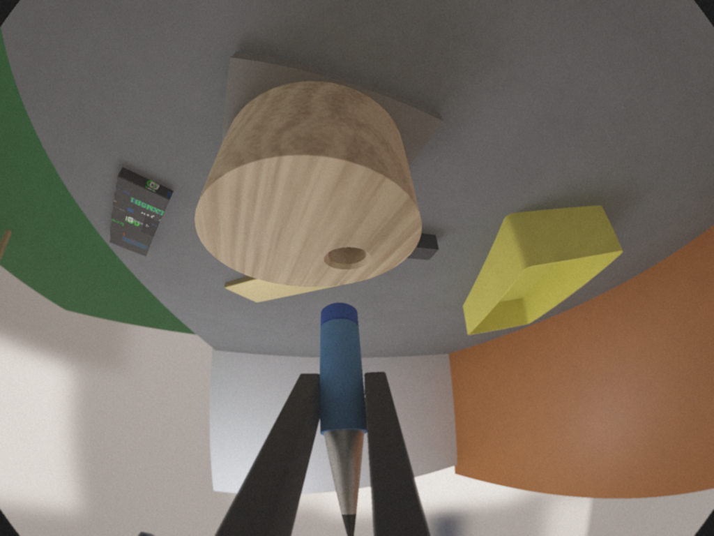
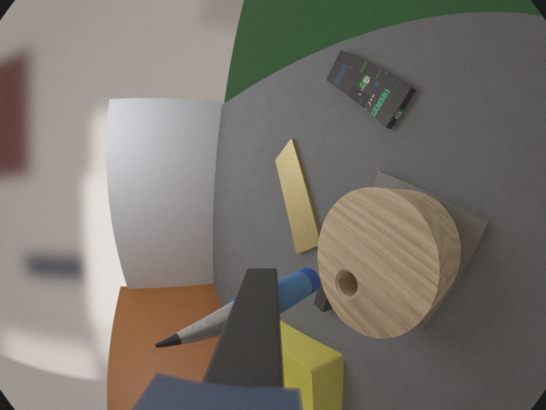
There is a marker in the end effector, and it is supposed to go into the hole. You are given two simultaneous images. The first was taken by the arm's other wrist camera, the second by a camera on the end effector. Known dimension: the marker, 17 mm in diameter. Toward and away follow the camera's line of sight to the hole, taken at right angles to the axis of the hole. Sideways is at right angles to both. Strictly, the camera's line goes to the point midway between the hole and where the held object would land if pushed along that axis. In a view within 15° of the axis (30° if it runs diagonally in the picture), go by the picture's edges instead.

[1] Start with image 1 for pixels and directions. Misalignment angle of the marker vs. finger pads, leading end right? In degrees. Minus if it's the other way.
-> -2
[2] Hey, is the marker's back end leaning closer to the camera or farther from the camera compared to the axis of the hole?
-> Closer
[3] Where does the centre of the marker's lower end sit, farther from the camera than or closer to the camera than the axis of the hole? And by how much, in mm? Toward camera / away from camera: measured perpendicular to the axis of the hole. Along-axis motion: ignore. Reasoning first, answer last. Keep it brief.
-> Image 1: leading end at x=339, y=312, hole at x=347, y=259
Image 2: leading end at x=309, y=279, hole at x=345, y=284
Let g be the gap along the axis, d the offset away from image 1's camera, and s the offset to the right in image 1
s ≈ -4.5 mm
In image 1 it looks 24.4 mm out along the axis: 0.88 g + 0.47 d + 0.01 s = 24.4
In image 2 it looks -10.7 mm across the axis (down is positive): -0.57 d + 0.82 s = -10.7
Solving: g = 21.2 mm, d = 12.3 mm
Answer: Farther, 12.3 mm
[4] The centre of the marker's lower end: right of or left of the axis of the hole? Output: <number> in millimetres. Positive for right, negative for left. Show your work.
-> Leading end at x=339, y=312, hole at x=347, y=259
Gap along the axis ≈ 21.1 mm
Pushed straight in, it lands at x=338, y=271
Its miss has a component of 9.5 px left
Scale that way ≈ 2.12 px/mm
Offset = 9.5 / 2.12 = 4.5 mm
Answer: -4.5
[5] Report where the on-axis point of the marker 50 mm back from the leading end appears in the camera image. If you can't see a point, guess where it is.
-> x=343, y=420
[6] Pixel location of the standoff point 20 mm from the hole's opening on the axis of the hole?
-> x=348, y=301
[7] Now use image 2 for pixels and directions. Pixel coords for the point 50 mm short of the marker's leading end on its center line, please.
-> x=248, y=311
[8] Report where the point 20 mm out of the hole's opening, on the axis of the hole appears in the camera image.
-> x=322, y=292
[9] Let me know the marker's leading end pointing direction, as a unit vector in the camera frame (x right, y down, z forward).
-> [0.69, -0.05, 0.72]
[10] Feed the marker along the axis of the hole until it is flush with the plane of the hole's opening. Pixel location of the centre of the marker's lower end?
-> x=334, y=273
